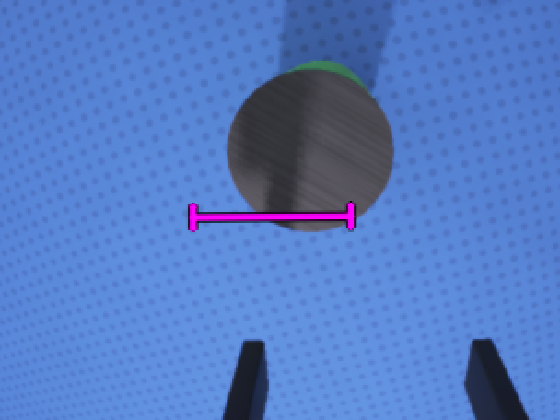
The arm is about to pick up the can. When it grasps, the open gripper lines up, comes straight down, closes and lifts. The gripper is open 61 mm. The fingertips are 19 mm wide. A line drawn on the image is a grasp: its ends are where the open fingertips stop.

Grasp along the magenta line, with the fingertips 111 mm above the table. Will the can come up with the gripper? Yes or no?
No
